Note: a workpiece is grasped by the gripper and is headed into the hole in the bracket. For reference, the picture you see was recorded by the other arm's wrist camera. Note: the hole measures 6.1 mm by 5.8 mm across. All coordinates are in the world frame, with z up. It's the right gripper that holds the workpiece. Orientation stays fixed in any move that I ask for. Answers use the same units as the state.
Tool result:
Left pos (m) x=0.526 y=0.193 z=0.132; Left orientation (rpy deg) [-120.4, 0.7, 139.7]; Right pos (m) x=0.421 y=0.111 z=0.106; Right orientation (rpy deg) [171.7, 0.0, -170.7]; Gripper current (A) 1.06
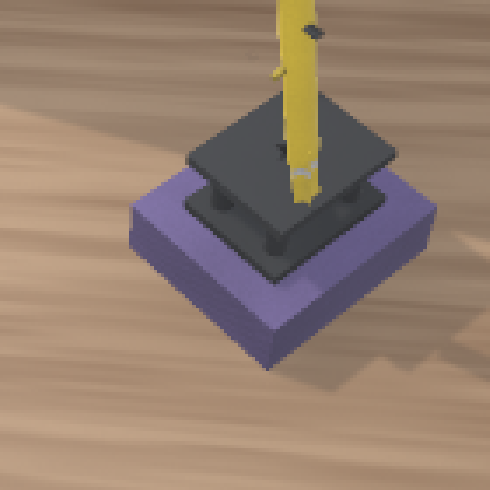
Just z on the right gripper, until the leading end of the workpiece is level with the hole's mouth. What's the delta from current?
x=0.000 y=0.000 z=-0.004
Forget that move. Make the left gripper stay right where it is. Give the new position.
x=0.526 y=0.193 z=0.132
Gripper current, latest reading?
1.06 A
